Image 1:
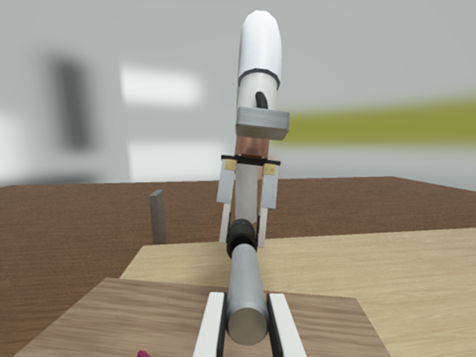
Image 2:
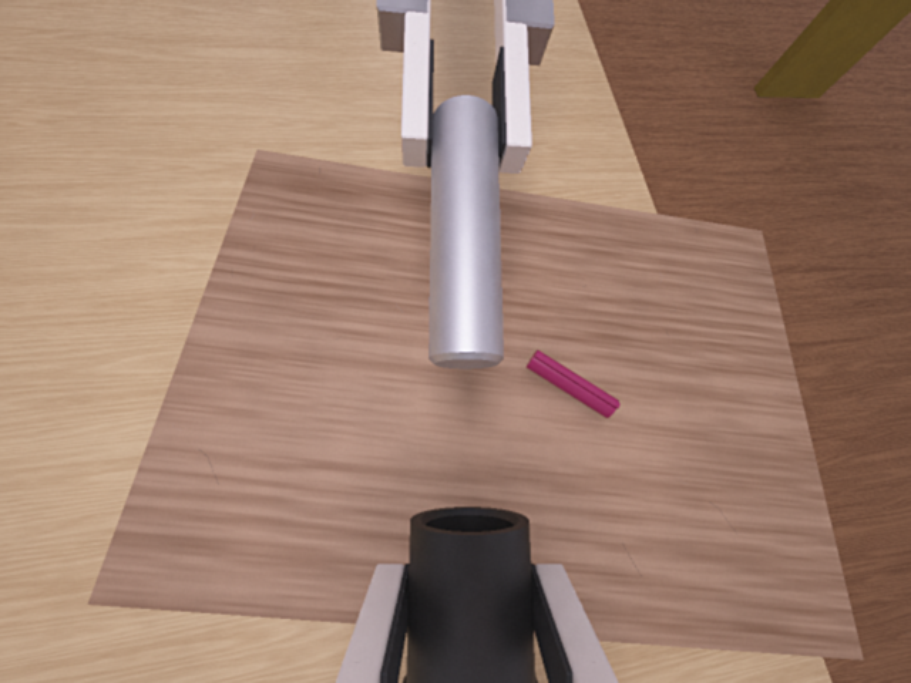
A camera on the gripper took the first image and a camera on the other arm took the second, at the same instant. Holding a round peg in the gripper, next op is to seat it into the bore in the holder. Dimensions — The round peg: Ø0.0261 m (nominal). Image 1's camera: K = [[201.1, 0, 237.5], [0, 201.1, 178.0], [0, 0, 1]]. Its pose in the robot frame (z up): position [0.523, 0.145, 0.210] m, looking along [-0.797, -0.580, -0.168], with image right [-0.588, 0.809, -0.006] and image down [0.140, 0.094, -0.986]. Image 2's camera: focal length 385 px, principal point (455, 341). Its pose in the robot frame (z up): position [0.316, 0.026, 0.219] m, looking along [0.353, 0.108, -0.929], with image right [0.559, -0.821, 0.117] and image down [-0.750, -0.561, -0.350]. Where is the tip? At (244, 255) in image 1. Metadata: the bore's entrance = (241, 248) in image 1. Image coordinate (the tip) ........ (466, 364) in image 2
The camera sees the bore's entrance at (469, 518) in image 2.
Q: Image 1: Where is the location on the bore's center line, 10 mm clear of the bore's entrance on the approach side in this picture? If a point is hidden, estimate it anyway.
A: (241, 251)
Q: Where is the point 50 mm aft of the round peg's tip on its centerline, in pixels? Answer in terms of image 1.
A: (245, 280)
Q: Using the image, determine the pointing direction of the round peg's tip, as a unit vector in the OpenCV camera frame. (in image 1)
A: [0.01, -0.02, 1.00]
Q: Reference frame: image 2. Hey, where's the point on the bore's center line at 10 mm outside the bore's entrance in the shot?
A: (469, 488)
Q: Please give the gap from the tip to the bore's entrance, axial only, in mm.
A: 52 mm
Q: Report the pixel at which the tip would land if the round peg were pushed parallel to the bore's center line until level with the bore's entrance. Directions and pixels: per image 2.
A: (467, 527)
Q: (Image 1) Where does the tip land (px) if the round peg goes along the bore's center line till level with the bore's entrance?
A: (243, 239)
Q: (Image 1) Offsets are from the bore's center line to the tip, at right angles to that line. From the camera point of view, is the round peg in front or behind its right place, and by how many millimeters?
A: In front, 12 mm
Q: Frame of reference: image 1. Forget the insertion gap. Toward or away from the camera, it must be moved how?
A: Away from the camera
